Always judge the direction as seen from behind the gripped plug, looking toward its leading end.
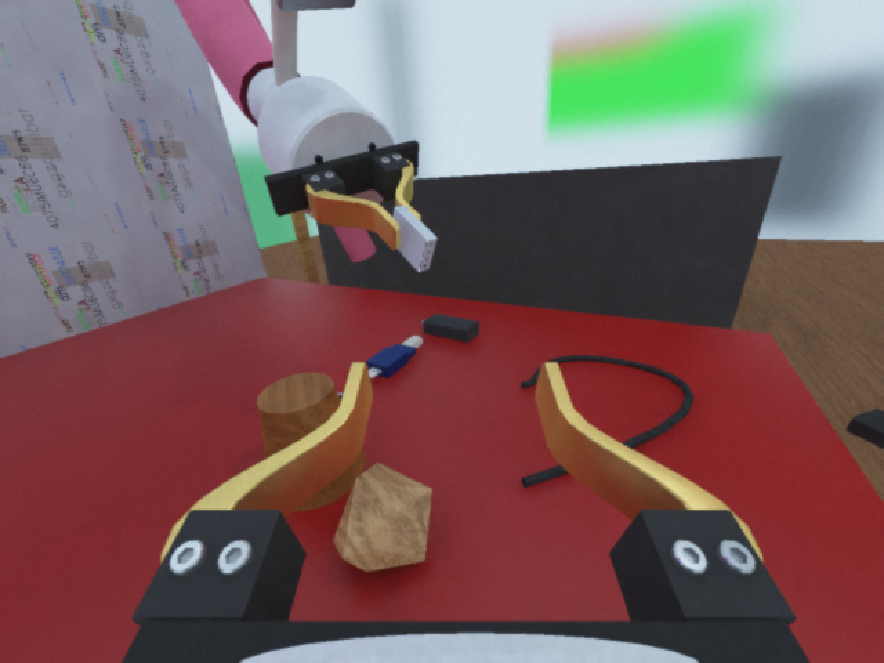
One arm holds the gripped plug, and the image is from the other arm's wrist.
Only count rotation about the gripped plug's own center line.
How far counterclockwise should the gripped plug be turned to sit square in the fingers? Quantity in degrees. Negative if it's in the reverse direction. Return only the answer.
-11

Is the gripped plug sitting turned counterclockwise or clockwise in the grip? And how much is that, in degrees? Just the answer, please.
11 degrees counterclockwise
